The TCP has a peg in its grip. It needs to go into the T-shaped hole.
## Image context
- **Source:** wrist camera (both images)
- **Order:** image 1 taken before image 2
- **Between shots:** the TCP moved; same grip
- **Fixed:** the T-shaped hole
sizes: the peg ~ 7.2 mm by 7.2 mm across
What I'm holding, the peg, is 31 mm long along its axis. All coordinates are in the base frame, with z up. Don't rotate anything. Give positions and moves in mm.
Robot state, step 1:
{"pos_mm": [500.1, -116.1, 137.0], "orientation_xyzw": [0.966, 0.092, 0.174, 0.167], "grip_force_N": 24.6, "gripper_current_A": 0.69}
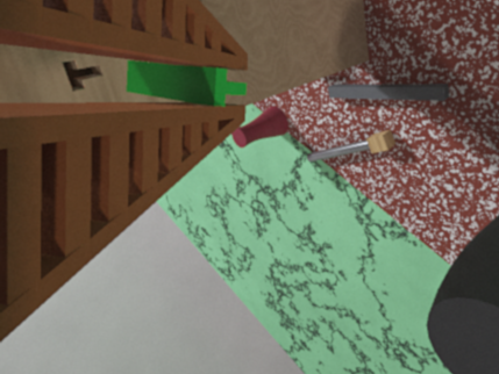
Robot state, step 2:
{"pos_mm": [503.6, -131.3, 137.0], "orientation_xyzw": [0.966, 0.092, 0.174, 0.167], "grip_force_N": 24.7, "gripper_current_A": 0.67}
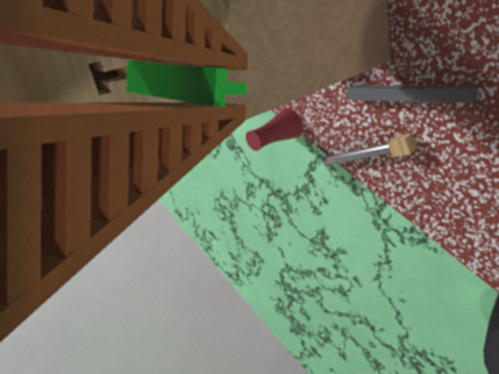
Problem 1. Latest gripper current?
0.67 A

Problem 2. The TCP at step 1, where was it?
[500.1, -116.1, 137.0]
